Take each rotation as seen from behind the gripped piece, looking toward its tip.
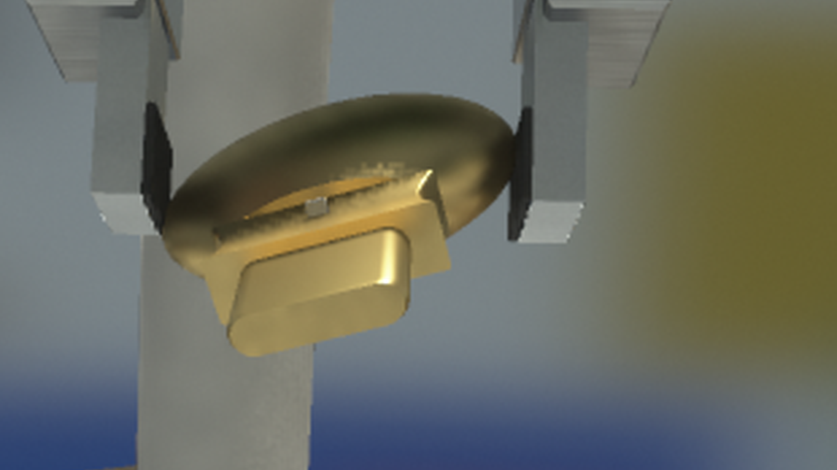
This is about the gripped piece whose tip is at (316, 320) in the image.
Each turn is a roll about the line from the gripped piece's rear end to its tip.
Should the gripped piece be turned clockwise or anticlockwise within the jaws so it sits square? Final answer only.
Anticlockwise
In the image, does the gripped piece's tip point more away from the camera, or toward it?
Toward
